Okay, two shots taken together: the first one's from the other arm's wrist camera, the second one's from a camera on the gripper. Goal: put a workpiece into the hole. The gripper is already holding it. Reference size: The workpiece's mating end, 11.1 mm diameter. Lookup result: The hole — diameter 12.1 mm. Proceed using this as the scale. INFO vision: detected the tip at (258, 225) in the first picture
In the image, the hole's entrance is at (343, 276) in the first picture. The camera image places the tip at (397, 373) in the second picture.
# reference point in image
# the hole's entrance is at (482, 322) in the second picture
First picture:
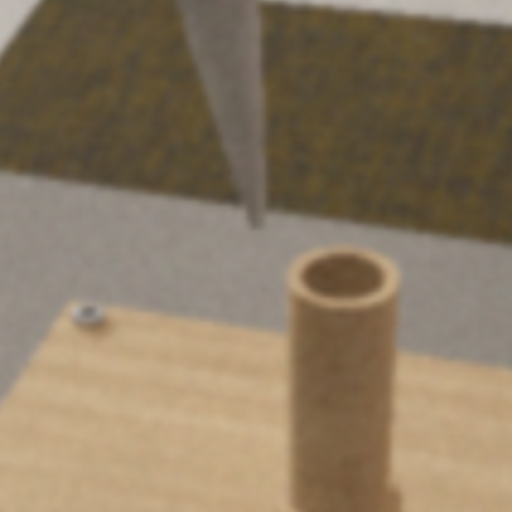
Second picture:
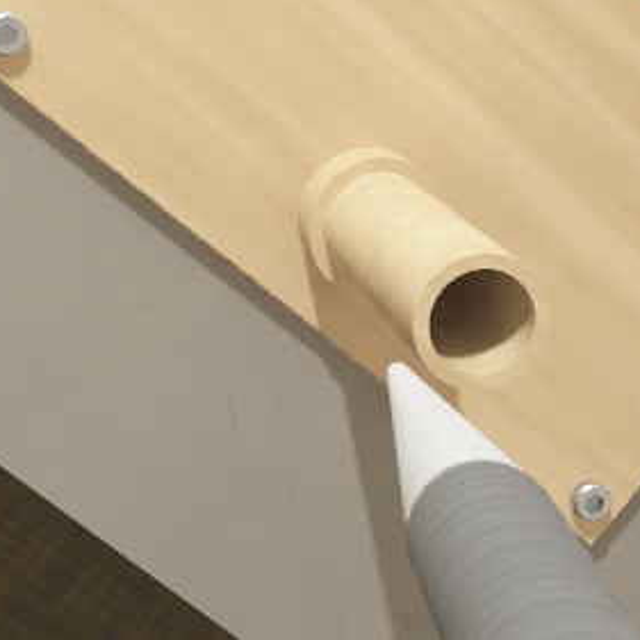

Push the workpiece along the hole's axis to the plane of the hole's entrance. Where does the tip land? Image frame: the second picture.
(364, 334)

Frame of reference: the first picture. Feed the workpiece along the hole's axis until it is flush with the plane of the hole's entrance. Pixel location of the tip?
(258, 300)

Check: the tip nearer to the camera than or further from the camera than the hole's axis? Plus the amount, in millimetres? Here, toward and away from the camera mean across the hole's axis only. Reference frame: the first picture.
Nearer, 6.2 mm

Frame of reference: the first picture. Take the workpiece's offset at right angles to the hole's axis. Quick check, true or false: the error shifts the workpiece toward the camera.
True

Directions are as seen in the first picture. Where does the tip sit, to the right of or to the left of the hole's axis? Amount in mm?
Left, 11.6 mm

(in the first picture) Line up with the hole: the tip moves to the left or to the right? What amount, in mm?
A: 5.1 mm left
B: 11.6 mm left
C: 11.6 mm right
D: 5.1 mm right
C

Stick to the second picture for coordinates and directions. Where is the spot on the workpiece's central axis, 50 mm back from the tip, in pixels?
(529, 622)

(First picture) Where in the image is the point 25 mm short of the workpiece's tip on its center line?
(227, 49)

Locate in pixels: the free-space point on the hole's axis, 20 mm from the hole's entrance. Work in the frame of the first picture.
(347, 143)

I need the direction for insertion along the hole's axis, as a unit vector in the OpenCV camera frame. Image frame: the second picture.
[-0.12, -0.13, 0.98]

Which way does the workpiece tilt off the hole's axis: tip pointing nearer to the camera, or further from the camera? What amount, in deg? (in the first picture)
Further, 1°

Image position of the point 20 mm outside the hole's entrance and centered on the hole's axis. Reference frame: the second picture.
(560, 393)

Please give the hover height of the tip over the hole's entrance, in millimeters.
11.4 mm

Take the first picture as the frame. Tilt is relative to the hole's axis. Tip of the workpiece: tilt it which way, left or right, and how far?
9° to the left

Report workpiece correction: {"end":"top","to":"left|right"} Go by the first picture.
{"end":"top","to":"right"}

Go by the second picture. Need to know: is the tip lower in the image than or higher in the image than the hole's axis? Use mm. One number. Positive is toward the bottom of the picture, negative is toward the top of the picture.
0.8

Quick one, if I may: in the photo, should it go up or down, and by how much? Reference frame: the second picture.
Up, 0.8 mm
